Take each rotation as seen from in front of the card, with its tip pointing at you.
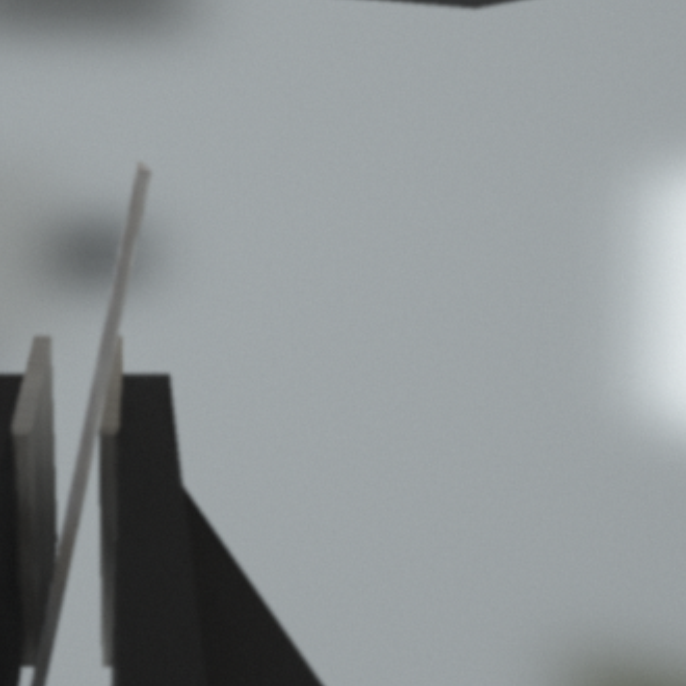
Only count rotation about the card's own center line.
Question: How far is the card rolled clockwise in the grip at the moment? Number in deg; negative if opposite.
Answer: -12
